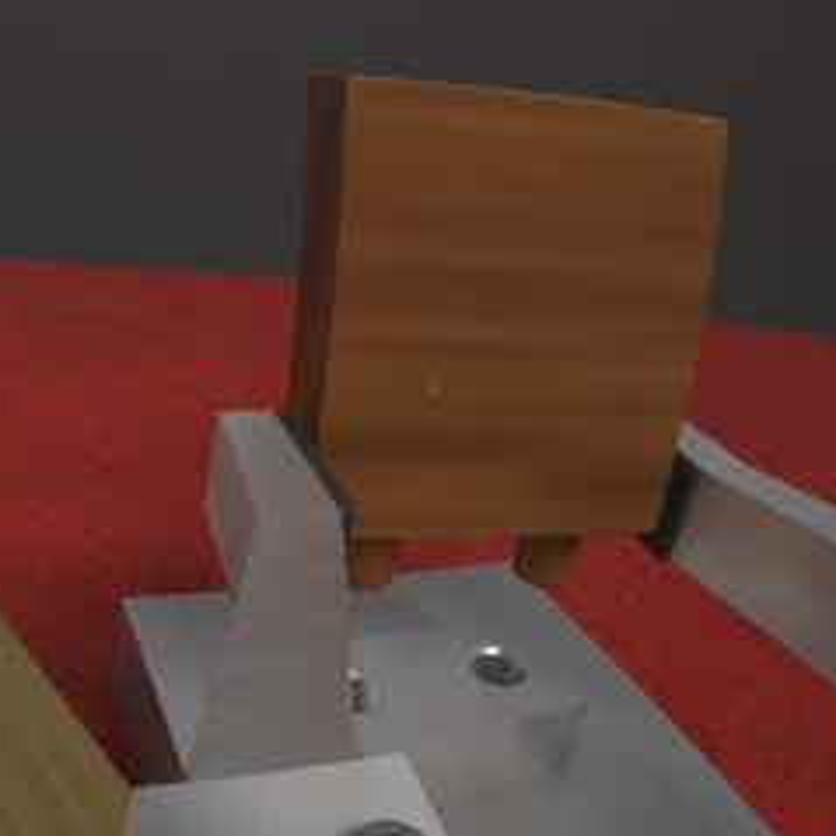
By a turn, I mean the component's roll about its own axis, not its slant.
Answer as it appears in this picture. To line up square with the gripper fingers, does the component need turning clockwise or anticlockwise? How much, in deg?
anticlockwise, 11°

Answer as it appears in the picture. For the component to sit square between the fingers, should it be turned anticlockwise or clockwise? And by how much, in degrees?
anticlockwise, 11°

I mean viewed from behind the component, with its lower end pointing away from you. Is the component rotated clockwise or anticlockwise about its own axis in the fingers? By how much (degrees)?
clockwise, 11°
